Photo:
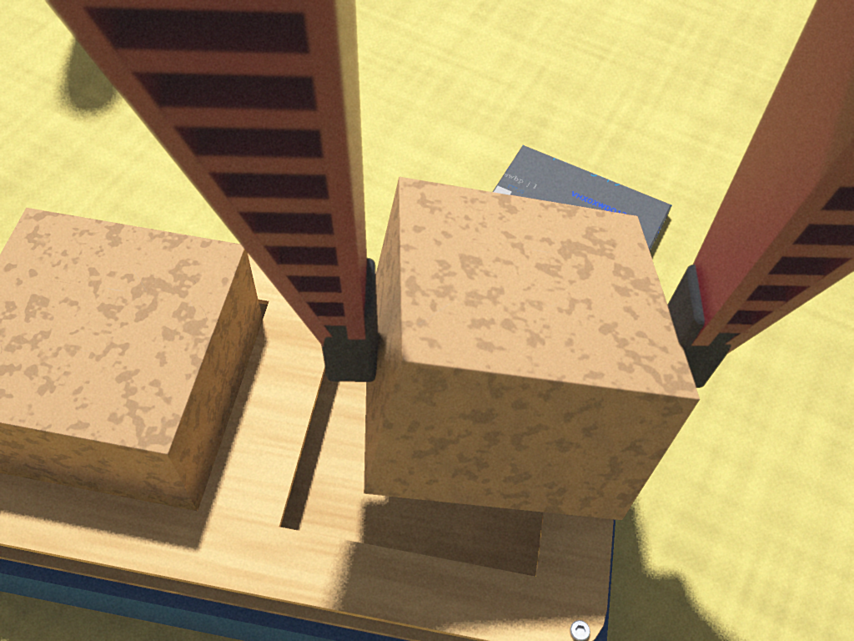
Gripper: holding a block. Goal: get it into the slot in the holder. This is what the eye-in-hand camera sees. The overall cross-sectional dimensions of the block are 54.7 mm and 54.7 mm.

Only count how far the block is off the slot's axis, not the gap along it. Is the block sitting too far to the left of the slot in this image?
No
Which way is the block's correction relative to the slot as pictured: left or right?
Left
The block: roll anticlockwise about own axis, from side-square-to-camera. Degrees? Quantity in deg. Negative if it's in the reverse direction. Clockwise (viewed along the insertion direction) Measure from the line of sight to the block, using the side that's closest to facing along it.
21
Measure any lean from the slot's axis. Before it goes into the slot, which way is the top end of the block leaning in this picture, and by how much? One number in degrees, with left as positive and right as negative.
-9°
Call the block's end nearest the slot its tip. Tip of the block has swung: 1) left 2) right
1
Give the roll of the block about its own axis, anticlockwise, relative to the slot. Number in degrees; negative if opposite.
11
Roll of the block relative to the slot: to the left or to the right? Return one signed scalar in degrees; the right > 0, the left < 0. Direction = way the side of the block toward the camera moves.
11
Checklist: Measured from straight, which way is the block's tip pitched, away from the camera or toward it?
The tip is pitched 16° toward the camera.
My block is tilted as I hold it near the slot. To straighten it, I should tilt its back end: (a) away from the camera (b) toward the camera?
b
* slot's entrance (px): (429, 434)
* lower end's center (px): (485, 405)
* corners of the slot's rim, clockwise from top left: (339, 313), (562, 352), (536, 576), (278, 526)
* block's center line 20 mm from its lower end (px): (509, 344)
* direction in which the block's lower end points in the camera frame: [-0.22, 0.71, 0.67]
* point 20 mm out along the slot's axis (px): (433, 395)
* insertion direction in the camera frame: [-0.03, 0.54, 0.84]
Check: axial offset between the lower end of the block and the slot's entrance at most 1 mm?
no
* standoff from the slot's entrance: 16.0 mm
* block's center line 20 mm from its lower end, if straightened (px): (493, 361)
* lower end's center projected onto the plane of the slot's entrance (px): (479, 436)
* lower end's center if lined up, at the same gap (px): (432, 403)
